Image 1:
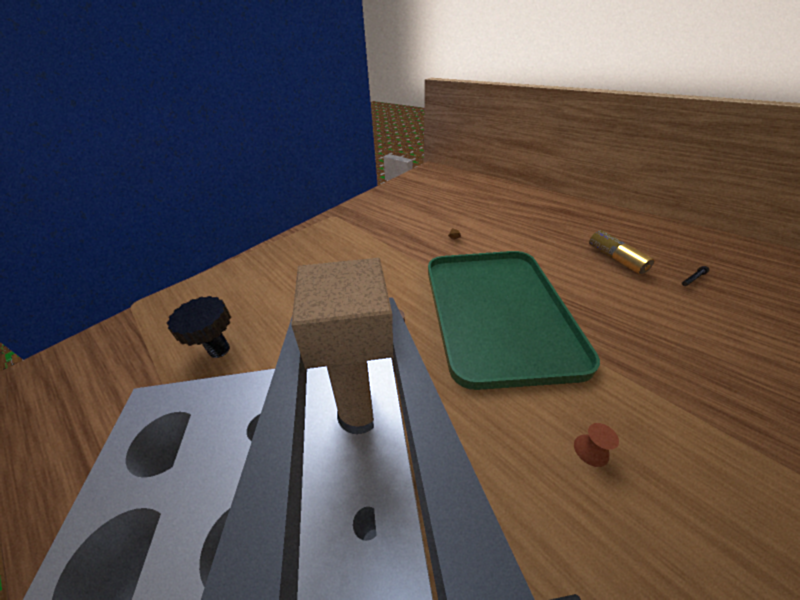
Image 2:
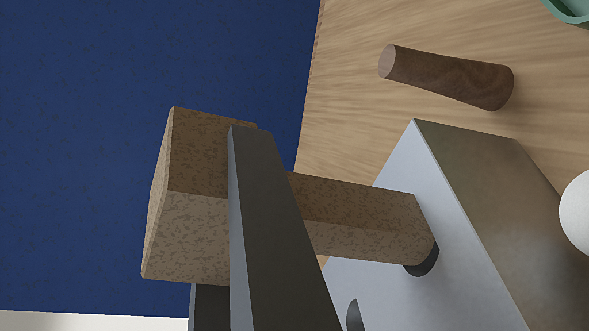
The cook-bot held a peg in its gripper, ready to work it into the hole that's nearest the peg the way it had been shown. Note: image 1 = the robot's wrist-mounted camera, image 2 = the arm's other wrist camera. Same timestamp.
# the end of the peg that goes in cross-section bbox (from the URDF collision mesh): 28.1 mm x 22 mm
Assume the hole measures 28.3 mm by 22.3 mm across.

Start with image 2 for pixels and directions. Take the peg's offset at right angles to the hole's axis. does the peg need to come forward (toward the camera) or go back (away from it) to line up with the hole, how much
forward, 2.9 mm
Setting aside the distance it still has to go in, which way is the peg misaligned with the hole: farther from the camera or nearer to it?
Farther
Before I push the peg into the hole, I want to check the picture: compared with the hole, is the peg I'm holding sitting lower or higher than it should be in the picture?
higher
